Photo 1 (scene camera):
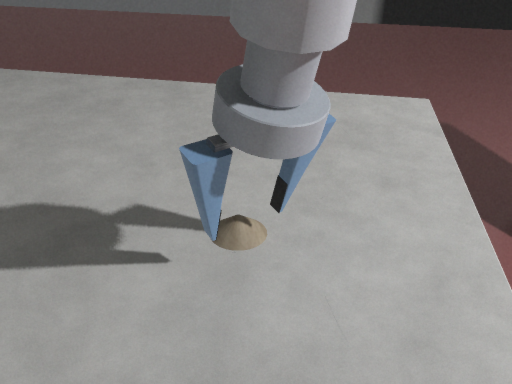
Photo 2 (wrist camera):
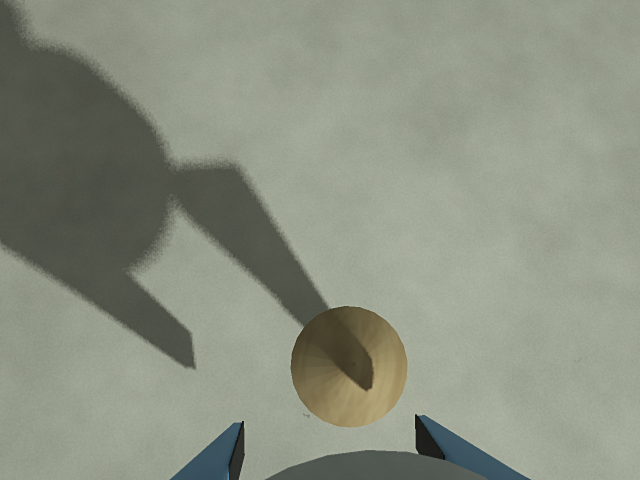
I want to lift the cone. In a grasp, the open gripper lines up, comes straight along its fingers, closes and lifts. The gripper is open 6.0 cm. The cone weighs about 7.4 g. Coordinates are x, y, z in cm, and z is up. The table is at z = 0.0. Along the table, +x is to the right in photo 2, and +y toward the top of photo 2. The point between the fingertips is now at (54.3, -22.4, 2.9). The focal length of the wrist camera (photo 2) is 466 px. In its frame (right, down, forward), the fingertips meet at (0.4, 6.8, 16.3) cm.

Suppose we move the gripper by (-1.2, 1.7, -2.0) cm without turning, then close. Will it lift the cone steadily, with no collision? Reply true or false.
false

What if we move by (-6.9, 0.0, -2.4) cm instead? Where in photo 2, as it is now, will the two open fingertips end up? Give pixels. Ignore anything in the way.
(74, 431) and (228, 425)
